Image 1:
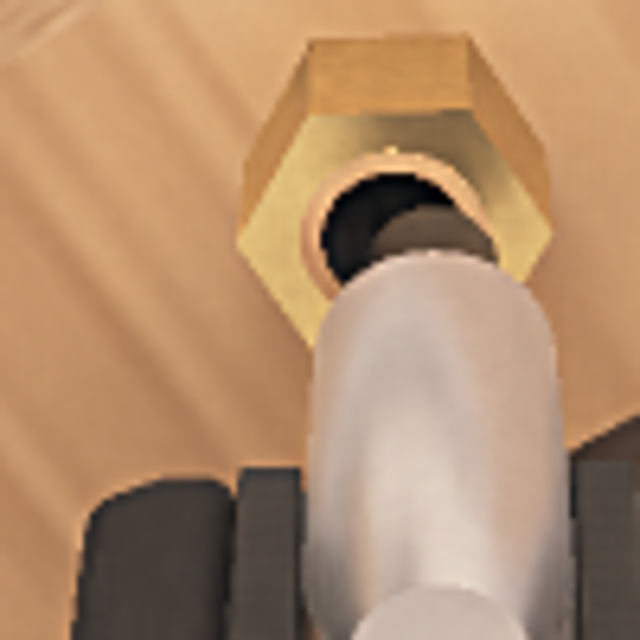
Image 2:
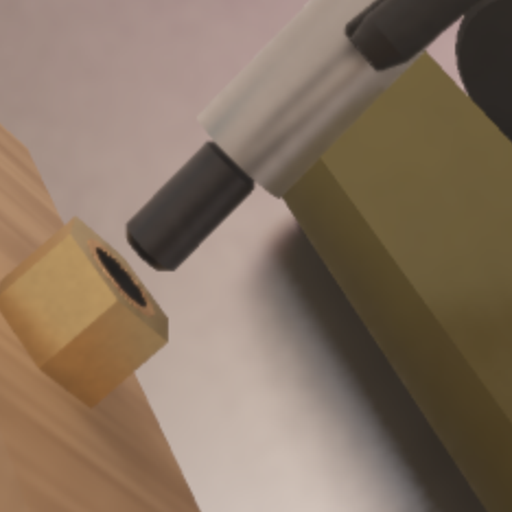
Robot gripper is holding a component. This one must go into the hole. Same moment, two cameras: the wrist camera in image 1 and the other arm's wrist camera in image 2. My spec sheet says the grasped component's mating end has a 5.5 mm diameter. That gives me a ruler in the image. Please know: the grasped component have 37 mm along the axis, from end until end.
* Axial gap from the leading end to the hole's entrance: 2.3 mm
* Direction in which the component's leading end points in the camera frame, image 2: [-0.70, 0.72, 0.02]
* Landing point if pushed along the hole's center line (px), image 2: (121, 272)
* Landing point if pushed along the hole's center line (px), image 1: (432, 238)
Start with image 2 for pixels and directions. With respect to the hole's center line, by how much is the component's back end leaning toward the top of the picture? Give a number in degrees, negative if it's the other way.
4.7
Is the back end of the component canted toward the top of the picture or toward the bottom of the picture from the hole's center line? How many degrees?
4.7 deg up
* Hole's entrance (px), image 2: (120, 277)
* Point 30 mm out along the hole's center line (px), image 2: (404, 31)
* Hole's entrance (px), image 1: (394, 238)
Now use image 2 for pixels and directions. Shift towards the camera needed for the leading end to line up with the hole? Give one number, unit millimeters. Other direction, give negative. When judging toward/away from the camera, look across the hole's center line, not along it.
1.6
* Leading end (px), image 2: (143, 254)
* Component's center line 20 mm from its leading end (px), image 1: (436, 459)
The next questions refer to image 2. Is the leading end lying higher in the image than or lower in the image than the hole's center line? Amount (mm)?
0.2 mm higher
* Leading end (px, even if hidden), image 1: (433, 262)
